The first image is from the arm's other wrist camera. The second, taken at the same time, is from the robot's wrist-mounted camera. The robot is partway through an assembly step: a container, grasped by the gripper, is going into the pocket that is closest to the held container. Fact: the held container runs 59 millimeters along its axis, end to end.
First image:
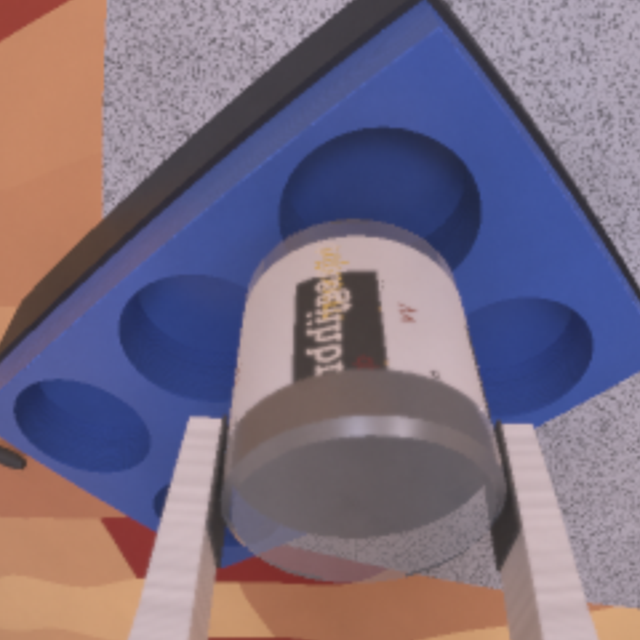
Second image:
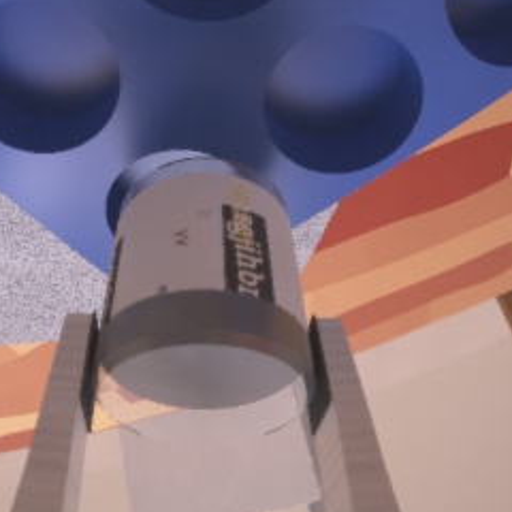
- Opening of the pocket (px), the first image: (380, 220)
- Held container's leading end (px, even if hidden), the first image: (352, 305)
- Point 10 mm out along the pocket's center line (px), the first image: (383, 243)
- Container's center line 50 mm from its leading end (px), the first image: (362, 480)
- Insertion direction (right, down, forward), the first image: [0.02, -0.63, 0.78]
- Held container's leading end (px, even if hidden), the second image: (204, 222)
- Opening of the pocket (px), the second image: (180, 214)
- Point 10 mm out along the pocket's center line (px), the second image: (180, 234)
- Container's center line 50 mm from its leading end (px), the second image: (203, 370)
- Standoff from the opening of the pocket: 18.1 mm
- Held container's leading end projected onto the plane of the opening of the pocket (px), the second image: (202, 185)
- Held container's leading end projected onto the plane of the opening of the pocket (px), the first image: (350, 259)
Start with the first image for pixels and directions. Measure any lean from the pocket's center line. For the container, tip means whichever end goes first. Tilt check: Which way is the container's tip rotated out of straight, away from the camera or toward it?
The tip is rotated 1.7° away from the camera.
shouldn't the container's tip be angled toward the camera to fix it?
yes
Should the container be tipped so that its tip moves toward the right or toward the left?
Its tip should move toward the right.
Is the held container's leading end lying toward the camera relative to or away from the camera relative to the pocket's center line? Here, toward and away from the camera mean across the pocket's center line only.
Away
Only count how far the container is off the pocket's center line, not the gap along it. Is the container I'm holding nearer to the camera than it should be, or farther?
It's farther than it should be.
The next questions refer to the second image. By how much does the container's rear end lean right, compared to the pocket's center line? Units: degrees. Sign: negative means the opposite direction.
-1.5
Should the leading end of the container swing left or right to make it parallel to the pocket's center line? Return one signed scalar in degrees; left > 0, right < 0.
1.5
